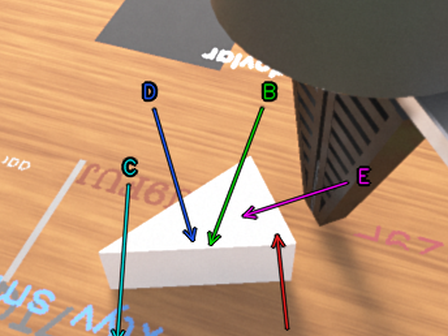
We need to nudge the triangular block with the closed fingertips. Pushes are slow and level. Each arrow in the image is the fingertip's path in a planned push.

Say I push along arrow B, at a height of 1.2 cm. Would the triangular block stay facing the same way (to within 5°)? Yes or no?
No
